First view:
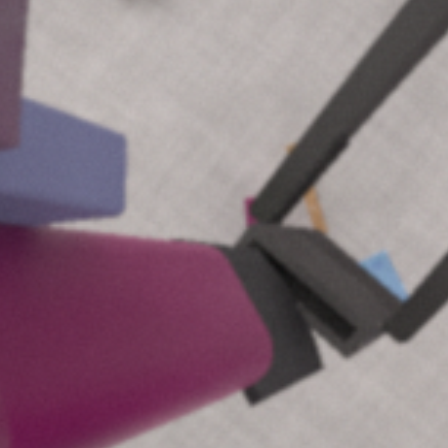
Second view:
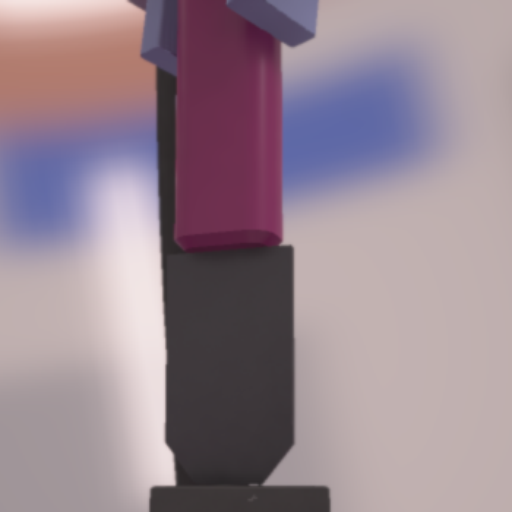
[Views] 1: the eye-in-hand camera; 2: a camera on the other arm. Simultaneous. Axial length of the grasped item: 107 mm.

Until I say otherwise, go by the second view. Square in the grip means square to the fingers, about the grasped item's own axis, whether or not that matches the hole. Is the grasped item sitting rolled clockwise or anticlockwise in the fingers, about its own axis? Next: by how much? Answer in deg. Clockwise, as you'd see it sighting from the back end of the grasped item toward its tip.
anticlockwise, 29°
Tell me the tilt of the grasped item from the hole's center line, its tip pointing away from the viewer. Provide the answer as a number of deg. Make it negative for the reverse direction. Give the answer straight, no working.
3
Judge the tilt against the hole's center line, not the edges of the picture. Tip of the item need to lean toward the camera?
Yes
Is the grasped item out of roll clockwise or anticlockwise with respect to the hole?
clockwise
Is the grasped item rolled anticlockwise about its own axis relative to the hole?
no
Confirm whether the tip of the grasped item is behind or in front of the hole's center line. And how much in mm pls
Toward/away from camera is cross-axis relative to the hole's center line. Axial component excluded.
behind, 3.3 mm
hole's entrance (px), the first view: (298, 289)
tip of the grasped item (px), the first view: (296, 309)
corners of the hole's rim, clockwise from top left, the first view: (253, 237), (357, 328), (345, 343), (242, 252)
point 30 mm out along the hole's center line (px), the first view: (245, 299)
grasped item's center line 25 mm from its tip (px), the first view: (258, 314)
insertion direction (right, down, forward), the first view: [0.30, -0.10, 0.95]
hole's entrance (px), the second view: (239, 486)
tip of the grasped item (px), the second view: (228, 484)
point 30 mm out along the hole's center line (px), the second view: (239, 331)
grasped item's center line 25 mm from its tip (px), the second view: (228, 357)
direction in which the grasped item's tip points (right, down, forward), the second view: [0.00, 0.99, -0.11]
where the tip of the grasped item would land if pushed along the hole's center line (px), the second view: (228, 485)
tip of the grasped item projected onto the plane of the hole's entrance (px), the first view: (297, 309)
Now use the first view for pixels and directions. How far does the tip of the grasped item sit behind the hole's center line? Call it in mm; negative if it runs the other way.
1.2
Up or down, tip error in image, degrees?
Down 2°
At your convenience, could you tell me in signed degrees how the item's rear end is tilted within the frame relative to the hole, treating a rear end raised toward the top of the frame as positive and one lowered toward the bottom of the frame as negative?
+2°
